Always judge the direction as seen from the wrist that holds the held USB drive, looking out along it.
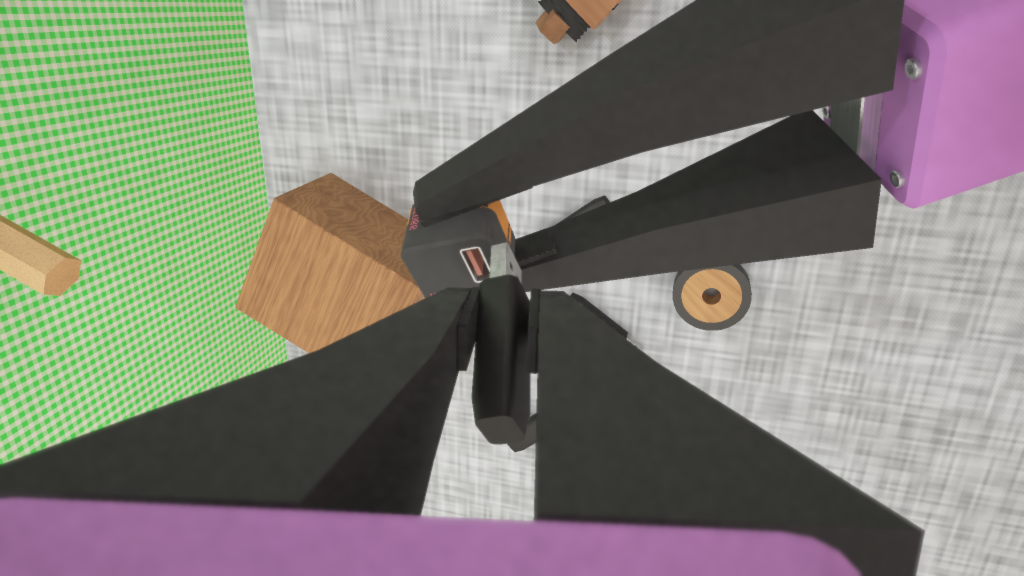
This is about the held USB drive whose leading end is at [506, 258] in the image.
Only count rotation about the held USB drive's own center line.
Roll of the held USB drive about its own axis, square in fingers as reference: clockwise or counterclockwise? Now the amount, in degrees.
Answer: Counterclockwise, 18°
